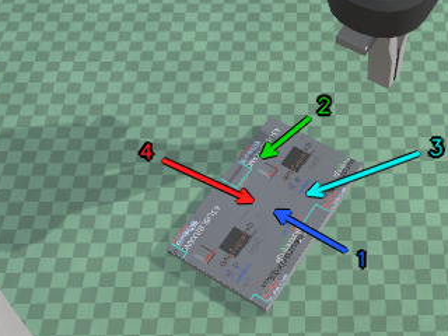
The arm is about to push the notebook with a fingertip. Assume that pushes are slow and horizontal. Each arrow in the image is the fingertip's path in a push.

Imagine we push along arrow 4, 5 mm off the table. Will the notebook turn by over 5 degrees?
No.
